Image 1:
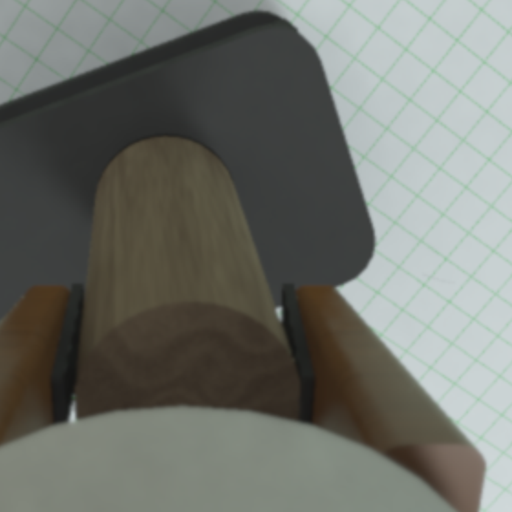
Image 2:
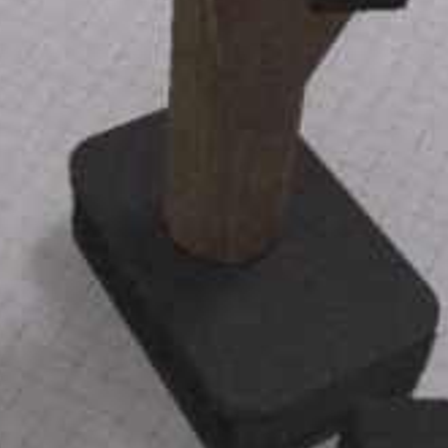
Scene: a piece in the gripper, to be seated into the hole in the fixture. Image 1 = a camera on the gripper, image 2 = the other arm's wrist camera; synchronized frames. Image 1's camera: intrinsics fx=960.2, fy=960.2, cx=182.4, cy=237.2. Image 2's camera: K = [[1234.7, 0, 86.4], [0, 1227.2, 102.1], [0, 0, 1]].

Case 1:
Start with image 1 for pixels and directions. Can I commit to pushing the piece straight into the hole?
Yes. It's lined up and straight, so push it straight in.
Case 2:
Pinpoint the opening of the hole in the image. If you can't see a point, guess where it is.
(165, 202)
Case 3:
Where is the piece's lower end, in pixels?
(165, 205)
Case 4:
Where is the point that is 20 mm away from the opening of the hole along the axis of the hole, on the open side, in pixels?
(169, 234)
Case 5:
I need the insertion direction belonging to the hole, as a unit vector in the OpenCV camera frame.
[-0.05, -0.35, 0.94]
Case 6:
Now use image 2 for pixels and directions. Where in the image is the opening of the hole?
(224, 218)
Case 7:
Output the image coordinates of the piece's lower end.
(224, 214)
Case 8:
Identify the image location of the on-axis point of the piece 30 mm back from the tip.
(232, 134)
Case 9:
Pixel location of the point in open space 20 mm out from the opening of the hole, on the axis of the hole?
(229, 167)
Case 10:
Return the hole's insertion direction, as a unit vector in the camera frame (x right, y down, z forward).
[0.02, 0.69, 0.72]
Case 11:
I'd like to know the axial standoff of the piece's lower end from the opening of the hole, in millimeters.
2.0 mm
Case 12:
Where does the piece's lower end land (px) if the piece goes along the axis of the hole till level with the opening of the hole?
(224, 218)
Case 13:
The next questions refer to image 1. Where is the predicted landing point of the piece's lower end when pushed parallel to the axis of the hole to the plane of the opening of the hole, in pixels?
(165, 202)
